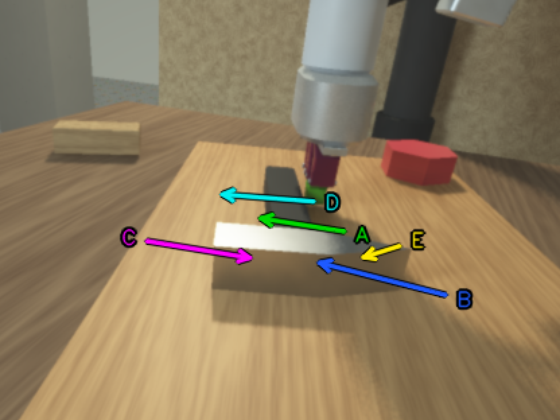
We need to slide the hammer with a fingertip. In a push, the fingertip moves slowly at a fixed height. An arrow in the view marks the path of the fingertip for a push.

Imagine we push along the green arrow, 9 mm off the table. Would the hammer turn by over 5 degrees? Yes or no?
Yes
